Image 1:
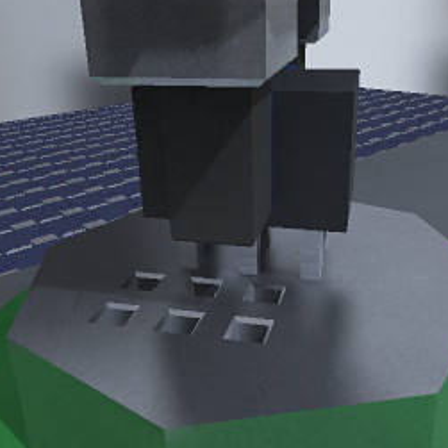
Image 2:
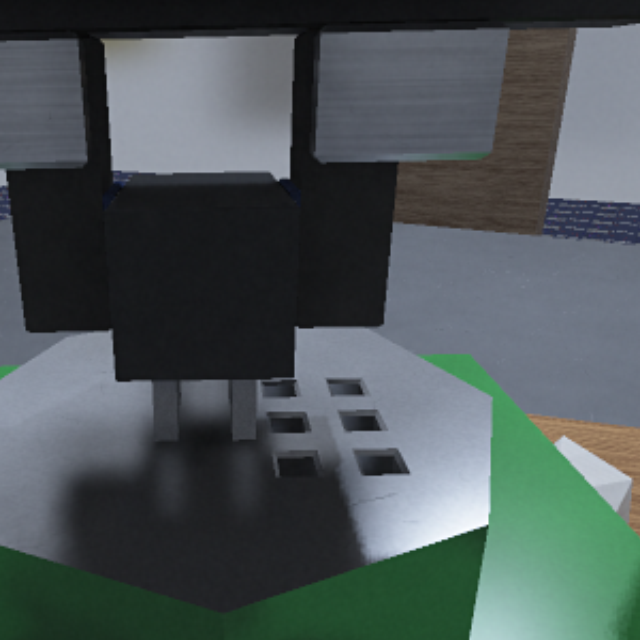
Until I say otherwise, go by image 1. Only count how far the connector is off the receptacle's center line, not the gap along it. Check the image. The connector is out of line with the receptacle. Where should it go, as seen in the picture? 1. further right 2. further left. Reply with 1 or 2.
2

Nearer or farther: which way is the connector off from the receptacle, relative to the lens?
Farther
